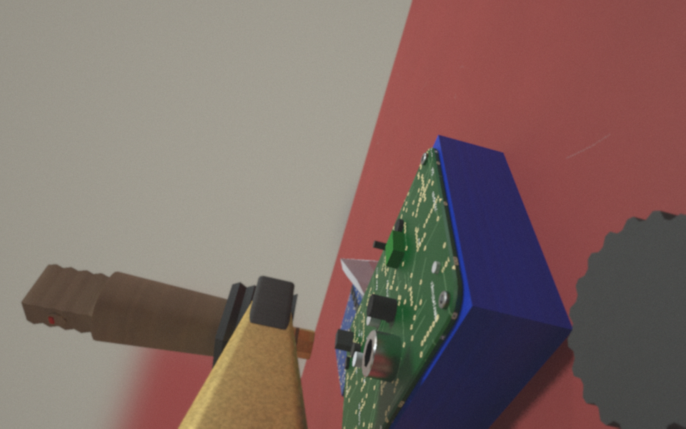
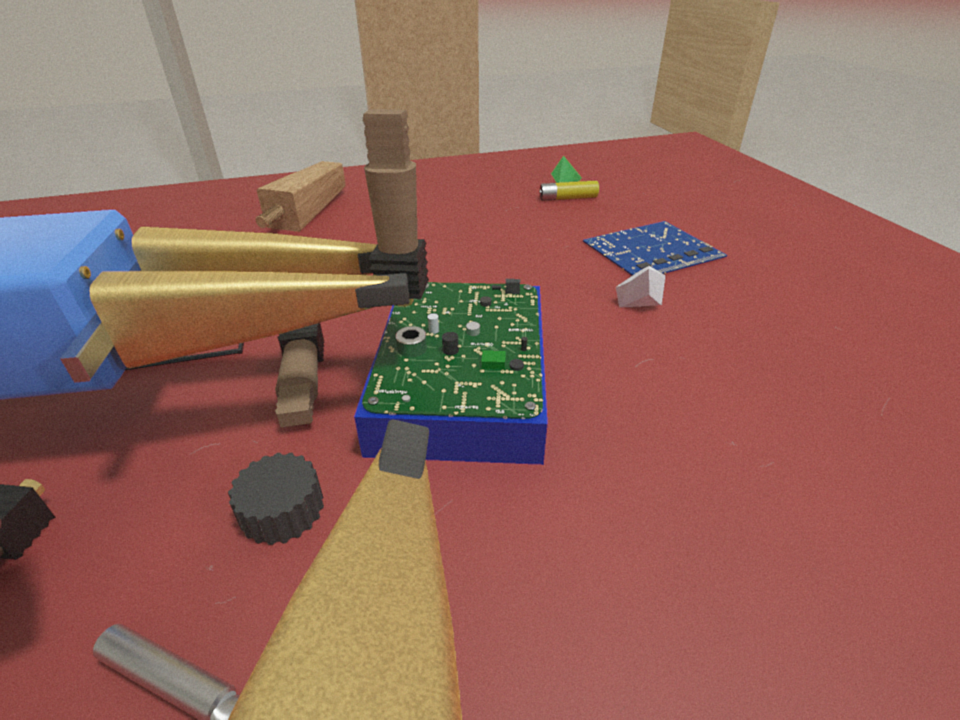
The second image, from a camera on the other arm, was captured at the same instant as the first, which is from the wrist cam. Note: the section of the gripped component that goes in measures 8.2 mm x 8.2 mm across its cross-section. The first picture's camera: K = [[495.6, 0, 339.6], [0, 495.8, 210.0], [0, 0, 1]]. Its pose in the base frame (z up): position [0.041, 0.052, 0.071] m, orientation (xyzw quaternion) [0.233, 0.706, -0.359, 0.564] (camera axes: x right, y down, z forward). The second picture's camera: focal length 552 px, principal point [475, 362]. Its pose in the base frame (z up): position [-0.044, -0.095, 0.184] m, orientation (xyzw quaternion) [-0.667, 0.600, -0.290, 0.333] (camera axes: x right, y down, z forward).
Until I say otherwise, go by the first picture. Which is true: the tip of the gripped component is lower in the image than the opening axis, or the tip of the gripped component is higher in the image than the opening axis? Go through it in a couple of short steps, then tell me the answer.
Leading end at [312, 345], opening at [368, 352]
Gap along the axis ≈ 17.6 mm
Pushed straight in, it lands at [368, 357]
Its miss has a component of 4.7 px down in the image
Scale that way ≈ 3.39 px/mm
Offset = 4.7 / 3.39 = 1.4 mm
So: Lower

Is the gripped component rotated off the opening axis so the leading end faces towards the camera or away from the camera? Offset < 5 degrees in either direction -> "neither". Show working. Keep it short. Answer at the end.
Leading end at [312, 345]
50 mm back along its center line: [144, 312]
If it were straight, that would be at [144, 308]
The difference has a component of 1.1 px away from the camera
At about 0.75 px/mm, that's 1.1 / 0.75 = 1.5 mm
Its tail end leans asin(1.5 / 50) = 2° that way, so its leading end points towards the camera
So: neither

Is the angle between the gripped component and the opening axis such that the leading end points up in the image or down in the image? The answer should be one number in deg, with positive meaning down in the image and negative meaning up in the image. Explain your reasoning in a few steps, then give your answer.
Leading end at [312, 345]
50 mm back along its center line: [144, 312]
If it were straight, that would be at [144, 308]
The difference has a component of 4.7 px down in the image
At about 3.58 px/mm, that's 4.7 / 3.58 = 1.3 mm
Its tail end leans asin(1.3 / 50) = 1° that way, so its leading end points up in the image
So: -1

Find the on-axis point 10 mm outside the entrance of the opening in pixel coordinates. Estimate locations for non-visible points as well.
[336, 345]

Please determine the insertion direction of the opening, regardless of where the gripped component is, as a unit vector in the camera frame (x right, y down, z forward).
[0.96, 0.24, 0.11]

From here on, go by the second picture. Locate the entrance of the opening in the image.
[410, 334]

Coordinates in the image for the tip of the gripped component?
[403, 302]

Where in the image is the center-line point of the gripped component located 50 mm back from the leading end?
[392, 193]

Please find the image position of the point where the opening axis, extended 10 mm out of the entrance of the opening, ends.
[408, 316]

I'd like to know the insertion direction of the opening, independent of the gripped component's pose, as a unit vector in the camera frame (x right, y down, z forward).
[0.01, 0.79, 0.61]

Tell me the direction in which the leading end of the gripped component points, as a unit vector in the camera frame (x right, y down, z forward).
[0.01, 0.82, 0.58]

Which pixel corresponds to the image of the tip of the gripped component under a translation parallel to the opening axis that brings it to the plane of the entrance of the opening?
[407, 334]
